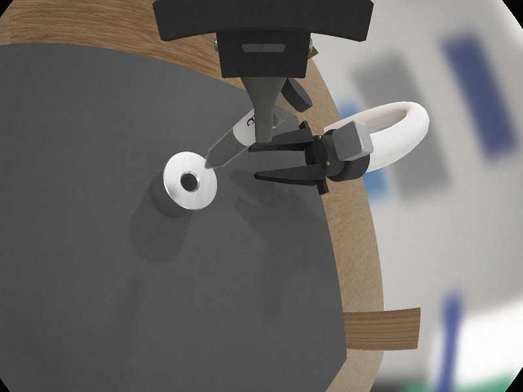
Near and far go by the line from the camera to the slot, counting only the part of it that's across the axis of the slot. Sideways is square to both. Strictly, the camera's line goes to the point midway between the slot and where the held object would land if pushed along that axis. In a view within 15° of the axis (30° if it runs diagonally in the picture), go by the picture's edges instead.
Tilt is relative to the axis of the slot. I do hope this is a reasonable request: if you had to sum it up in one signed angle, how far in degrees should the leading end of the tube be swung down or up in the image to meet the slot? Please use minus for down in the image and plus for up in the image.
+5°

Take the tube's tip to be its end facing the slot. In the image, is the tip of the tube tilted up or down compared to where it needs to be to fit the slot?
down

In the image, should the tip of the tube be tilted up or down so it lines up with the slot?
up

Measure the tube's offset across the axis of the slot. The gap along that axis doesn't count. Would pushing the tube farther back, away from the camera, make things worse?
No

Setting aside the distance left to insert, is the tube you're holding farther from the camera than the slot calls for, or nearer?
Nearer

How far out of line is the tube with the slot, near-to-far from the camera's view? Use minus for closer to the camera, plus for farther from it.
-1 mm

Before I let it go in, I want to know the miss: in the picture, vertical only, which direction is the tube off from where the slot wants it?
Up

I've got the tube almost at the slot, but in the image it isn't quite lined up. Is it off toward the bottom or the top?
top

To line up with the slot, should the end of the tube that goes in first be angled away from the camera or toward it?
away
